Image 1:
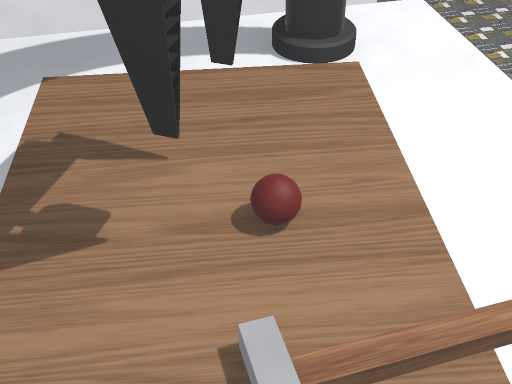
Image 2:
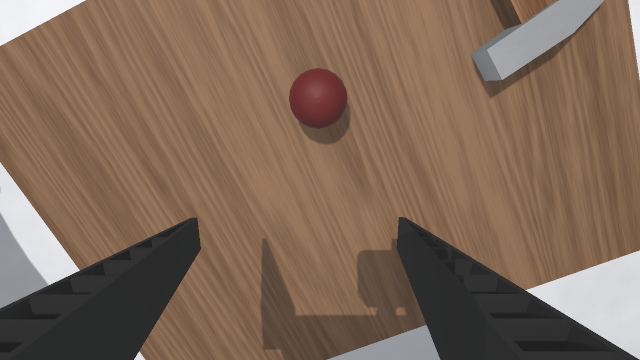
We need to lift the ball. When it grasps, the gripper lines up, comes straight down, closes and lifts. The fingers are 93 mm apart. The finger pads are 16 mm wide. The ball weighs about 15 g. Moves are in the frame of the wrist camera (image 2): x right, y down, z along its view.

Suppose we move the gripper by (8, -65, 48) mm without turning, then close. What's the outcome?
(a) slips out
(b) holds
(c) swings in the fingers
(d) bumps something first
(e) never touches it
b

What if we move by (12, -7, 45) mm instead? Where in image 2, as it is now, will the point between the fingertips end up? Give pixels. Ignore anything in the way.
(323, 208)

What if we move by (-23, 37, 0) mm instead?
(249, 312)

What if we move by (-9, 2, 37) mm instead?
(287, 225)

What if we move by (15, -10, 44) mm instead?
(328, 204)
